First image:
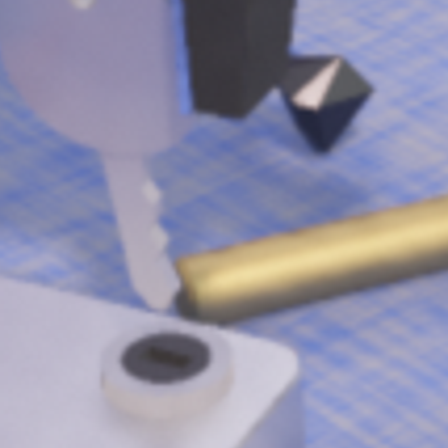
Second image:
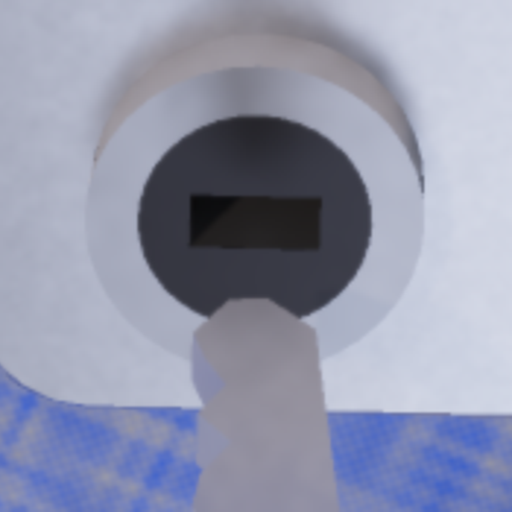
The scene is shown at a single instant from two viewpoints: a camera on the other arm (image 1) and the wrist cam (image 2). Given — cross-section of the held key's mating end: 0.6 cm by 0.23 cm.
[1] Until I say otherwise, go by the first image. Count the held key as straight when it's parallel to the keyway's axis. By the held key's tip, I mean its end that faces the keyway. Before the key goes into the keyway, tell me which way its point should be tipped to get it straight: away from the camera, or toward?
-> Toward
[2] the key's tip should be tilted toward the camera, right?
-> yes
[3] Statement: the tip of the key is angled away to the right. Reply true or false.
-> true
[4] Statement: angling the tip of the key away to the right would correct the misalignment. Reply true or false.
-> false
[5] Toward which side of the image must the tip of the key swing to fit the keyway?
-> Left
